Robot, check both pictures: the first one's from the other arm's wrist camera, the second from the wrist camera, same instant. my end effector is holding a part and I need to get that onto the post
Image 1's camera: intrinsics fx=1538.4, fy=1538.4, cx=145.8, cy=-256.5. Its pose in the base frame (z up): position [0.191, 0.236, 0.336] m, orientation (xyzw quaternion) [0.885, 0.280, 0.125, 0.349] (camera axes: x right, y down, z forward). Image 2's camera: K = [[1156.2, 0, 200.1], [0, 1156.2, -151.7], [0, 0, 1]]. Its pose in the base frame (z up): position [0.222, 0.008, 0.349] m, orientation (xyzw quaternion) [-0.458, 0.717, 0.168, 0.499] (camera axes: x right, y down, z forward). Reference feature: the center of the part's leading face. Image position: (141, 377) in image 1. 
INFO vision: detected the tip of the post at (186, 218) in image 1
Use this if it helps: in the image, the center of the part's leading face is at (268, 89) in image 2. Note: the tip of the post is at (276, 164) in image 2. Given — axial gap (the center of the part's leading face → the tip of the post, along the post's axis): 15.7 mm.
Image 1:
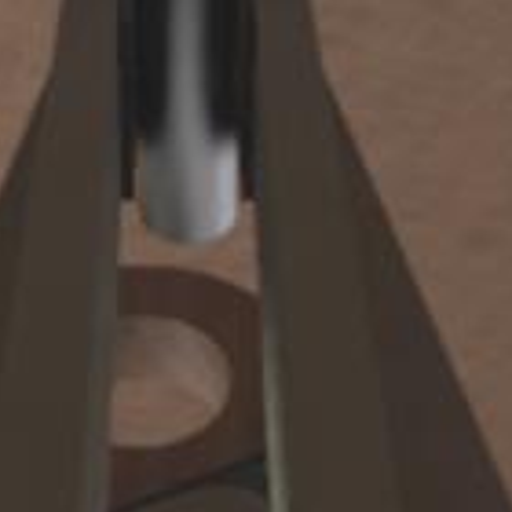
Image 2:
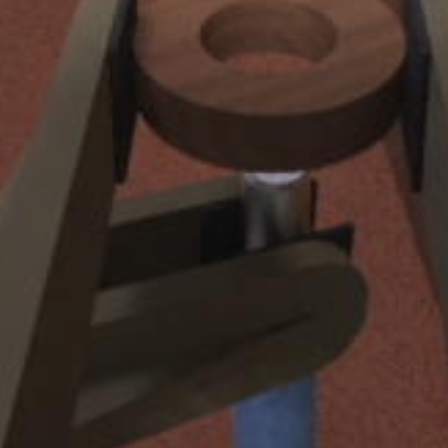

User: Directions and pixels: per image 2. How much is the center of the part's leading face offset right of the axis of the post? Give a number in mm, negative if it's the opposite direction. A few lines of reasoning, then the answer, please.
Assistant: Leading end at (268, 89), post at (276, 164)
Gap along the axis ≈ 15.7 mm
Pushed straight on, it lands at (267, 191)
Its miss has a component of 8.7 px left
Scale that way ≈ 7.63 px/mm
Offset = 8.7 / 7.63 = 1.1 mm
=> -1.1
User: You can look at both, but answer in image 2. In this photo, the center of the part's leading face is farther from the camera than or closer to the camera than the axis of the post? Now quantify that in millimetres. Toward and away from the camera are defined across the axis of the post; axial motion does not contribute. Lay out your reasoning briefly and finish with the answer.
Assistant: Image 2: leading end at (268, 89), post at (276, 164)
Image 1: leading end at (141, 377), post at (186, 218)
Let g be the gap along the axis, d the offset away from image 2's camera, and s the offset to the right in image 2
s ≈ -1.1 mm
In image 2 it looks 9.0 mm out along the axis: 0.78 g + 0.62 d = 9.0
In image 1 it looks 14.6 mm out along the axis: 0.79 g - 0.28 d - 0.54 s = 14.6
Solving: g = 15.8 mm, d = -5.4 mm
=> 5.4 mm closer
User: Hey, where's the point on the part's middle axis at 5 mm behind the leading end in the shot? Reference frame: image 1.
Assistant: (142, 419)
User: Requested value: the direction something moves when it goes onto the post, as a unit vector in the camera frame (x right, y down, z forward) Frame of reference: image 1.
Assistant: [-0.01, -0.94, -0.35]
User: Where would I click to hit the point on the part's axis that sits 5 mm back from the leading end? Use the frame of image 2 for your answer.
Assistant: (268, 55)
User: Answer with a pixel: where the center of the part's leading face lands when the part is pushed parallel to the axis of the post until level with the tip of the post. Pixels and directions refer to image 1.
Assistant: (139, 242)
